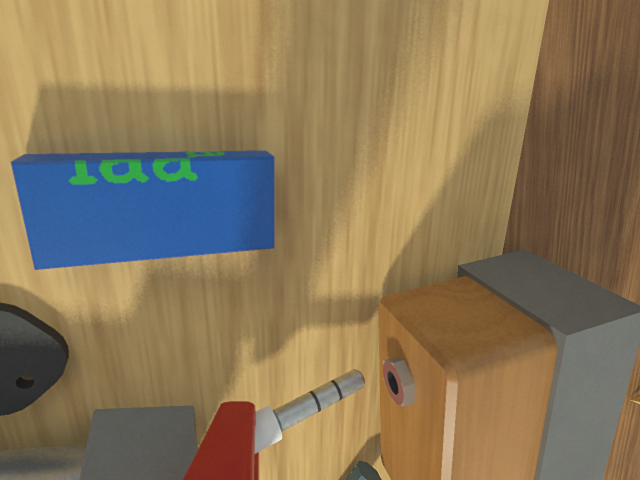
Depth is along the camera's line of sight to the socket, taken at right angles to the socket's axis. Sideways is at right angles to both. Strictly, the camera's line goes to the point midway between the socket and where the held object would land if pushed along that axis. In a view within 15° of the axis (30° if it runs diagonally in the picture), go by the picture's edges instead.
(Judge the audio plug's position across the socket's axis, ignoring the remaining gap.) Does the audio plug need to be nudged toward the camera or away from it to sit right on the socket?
Toward it

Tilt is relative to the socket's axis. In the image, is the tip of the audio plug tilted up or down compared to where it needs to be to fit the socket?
up

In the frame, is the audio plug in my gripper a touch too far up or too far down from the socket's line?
up

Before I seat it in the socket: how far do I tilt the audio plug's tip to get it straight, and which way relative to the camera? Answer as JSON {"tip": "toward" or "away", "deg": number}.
{"tip": "toward", "deg": 5.6}
